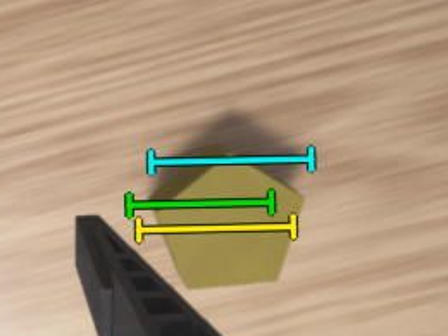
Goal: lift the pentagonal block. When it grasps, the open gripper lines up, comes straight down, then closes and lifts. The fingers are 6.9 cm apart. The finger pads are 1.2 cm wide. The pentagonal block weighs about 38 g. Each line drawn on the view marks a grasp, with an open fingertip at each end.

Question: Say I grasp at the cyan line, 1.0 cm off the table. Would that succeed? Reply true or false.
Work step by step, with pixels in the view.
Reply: Open fingertips: (151, 162) and (311, 158)
Way in: clear.
The fingers overlap it by 0.6 cm from their tips.
They meet a corner or a slope.
That's too steep for friction to hold.
Answer: false
